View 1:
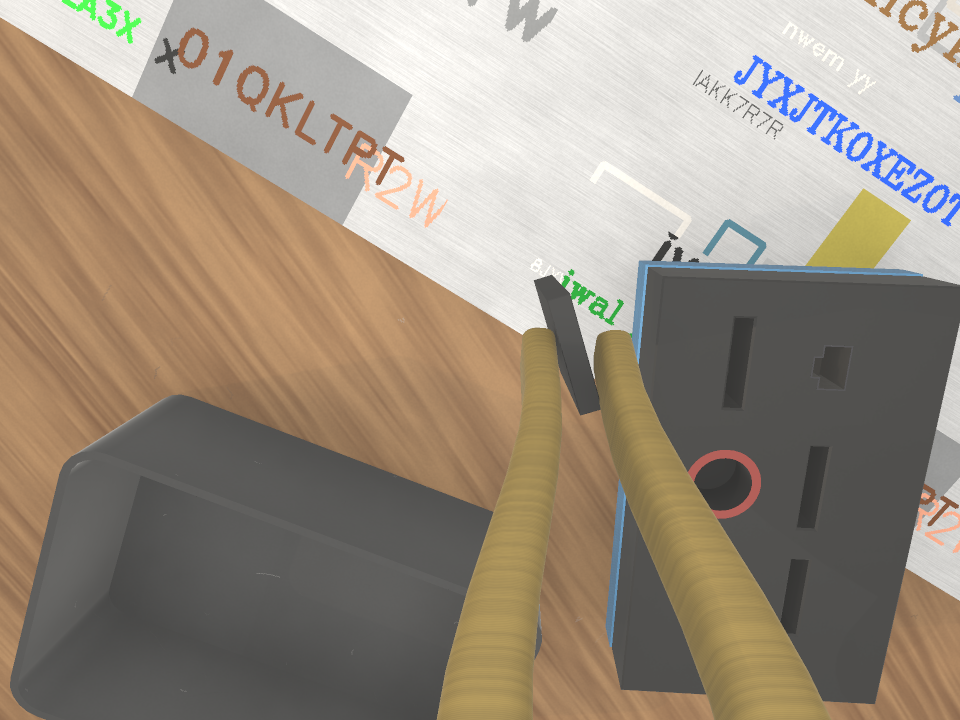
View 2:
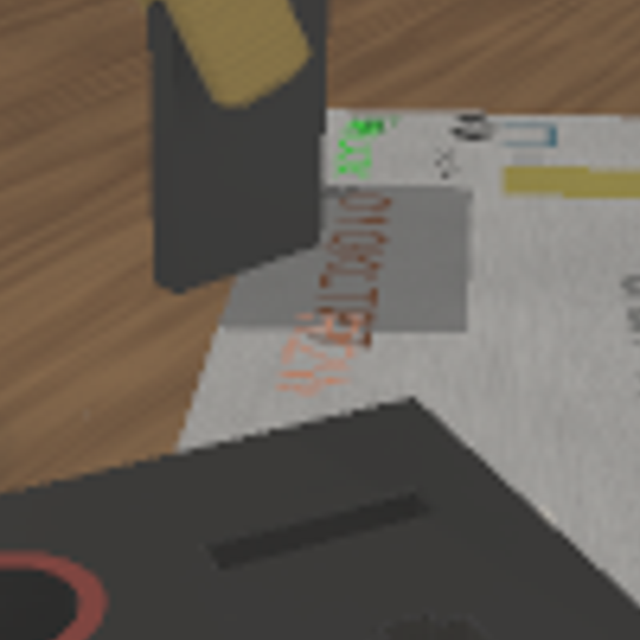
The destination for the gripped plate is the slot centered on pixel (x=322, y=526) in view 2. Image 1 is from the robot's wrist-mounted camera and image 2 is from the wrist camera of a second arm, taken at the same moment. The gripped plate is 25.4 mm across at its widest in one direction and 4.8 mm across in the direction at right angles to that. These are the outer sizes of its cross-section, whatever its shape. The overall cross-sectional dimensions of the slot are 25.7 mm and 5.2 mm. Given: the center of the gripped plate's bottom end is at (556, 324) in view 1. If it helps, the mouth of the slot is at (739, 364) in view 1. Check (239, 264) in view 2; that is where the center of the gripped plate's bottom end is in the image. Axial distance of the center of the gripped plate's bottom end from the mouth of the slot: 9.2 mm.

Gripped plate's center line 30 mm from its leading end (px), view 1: (570, 348)
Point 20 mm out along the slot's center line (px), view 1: (766, 386)
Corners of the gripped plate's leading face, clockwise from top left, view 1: (533, 280), (551, 274), (578, 366), (560, 372)
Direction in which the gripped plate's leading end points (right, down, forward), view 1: [0.01, -0.22, 0.97]
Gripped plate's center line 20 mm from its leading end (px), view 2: (240, 123)
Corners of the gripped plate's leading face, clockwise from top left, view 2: (153, 283), (297, 234), (321, 245), (176, 296)
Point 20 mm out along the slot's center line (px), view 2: (318, 364)
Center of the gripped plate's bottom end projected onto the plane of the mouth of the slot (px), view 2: (242, 325)
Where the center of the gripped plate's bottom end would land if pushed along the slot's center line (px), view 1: (553, 317)
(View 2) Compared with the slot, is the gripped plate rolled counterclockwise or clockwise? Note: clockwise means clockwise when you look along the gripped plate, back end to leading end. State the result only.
Counterclockwise
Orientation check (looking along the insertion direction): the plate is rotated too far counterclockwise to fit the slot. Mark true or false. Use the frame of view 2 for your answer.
True
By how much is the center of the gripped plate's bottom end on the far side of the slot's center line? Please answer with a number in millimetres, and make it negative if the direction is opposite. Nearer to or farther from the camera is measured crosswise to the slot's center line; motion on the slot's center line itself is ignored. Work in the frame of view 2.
51.9
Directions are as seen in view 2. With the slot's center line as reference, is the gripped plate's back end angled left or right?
Right
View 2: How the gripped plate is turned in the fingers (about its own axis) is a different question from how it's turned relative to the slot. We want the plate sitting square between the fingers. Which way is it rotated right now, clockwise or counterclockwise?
Right now it's rotated counterclockwise, by 19°.
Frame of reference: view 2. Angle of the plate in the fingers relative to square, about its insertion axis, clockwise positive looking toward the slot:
-19°
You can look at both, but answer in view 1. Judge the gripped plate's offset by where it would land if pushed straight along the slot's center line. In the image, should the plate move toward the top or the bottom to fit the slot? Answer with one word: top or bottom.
bottom
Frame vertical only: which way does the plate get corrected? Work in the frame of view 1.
Toward the bottom
